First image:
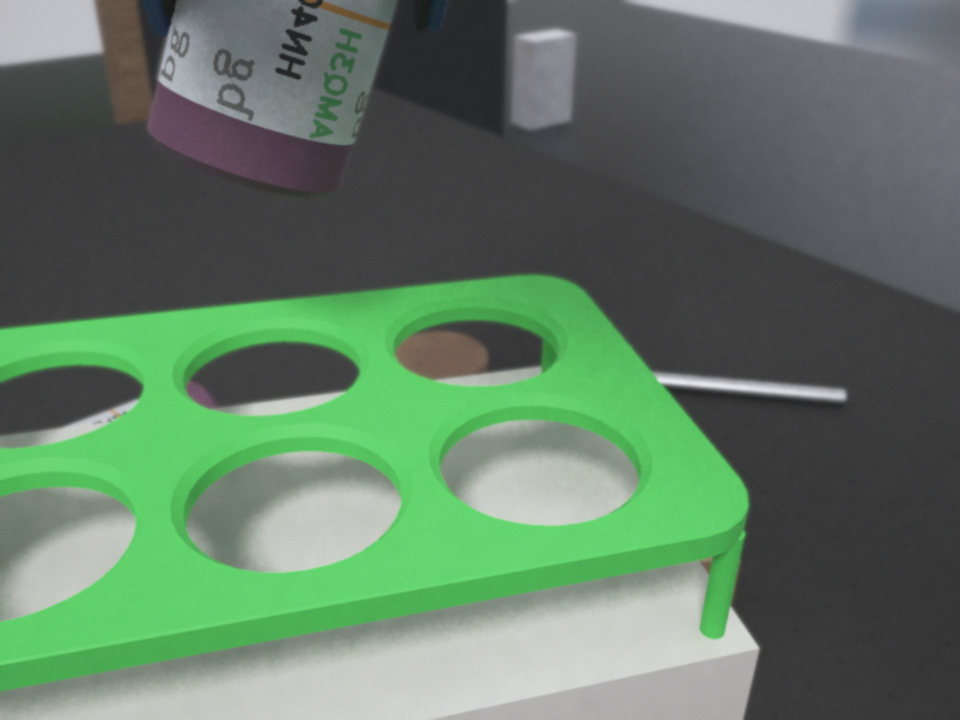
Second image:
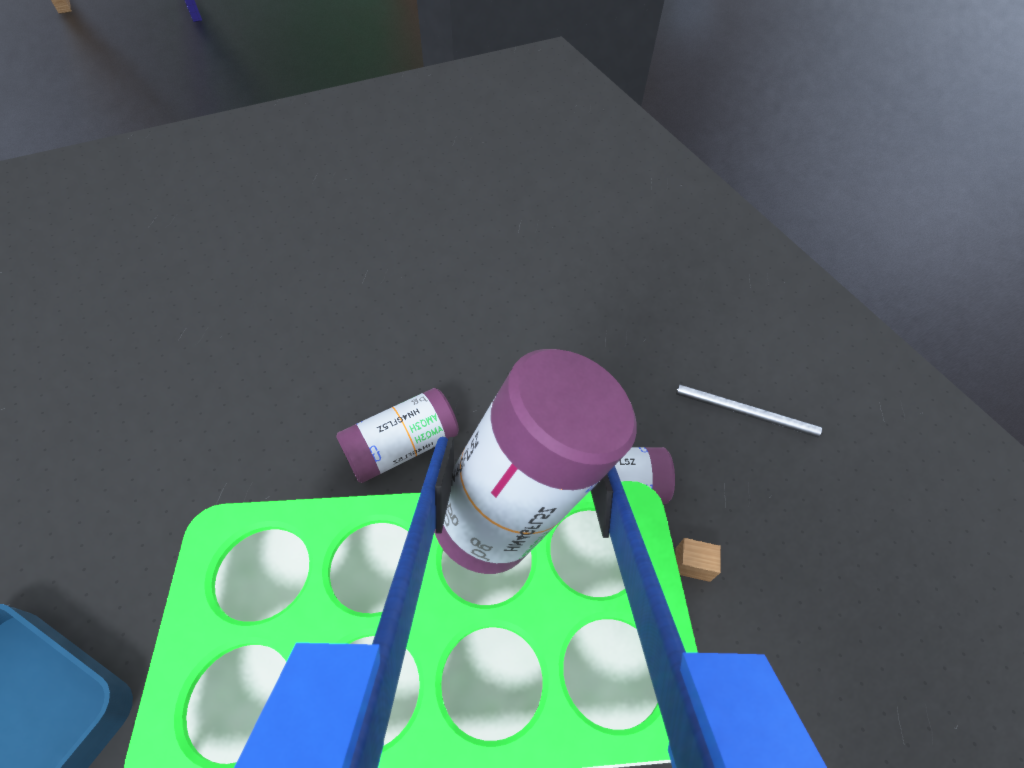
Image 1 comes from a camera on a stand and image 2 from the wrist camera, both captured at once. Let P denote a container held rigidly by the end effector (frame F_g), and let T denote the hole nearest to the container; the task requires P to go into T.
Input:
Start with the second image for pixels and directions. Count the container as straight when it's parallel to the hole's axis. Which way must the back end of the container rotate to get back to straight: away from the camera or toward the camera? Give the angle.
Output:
Toward the camera, 5.1°
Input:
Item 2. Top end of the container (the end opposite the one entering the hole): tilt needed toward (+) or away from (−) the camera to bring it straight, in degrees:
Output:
5.1°
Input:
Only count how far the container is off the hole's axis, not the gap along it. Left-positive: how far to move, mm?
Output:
-1 mm
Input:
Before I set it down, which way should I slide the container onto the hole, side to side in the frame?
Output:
Right
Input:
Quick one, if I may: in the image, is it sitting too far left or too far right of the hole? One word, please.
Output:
left
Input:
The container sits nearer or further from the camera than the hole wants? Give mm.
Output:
Nearer, 3 mm.
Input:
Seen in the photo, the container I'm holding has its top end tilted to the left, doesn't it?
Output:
No
